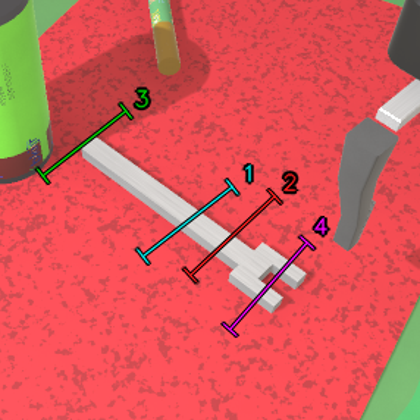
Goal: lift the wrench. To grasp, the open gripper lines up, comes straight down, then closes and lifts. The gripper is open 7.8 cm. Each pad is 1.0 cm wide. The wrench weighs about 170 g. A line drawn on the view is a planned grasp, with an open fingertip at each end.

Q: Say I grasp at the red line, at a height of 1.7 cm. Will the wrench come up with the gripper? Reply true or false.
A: false
